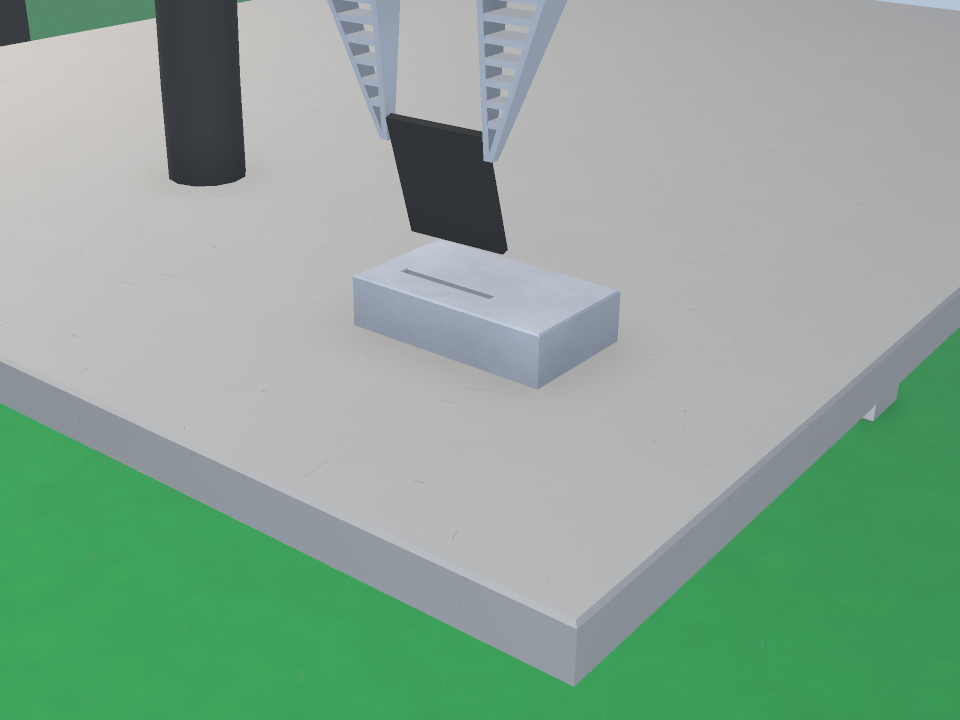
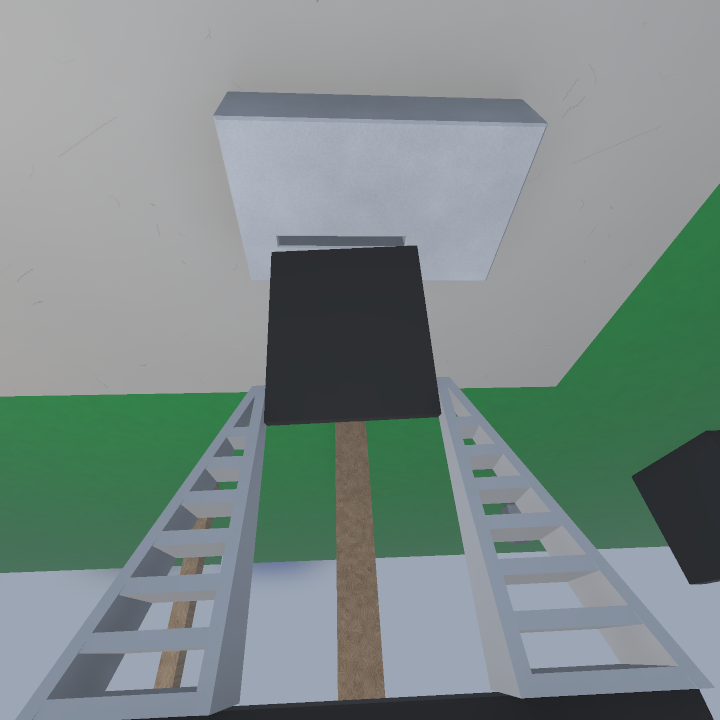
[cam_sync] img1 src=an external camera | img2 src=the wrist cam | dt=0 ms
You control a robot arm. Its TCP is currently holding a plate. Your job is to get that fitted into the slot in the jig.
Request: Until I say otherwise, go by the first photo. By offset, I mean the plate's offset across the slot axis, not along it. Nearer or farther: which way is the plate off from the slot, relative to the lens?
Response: Farther
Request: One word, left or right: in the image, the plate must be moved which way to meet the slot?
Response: left
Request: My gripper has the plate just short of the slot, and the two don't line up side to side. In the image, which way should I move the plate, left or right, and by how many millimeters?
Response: Left, 5.8 mm
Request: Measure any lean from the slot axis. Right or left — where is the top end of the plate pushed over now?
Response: It is pushed over to the left.
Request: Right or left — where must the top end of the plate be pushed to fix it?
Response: It must be pushed to the right.
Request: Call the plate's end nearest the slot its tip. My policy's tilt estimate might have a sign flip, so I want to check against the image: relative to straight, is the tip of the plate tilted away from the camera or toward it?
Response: The tip is tilted away from the camera.
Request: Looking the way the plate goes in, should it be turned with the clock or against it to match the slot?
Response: With it
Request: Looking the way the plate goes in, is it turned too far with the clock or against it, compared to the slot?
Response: Against it
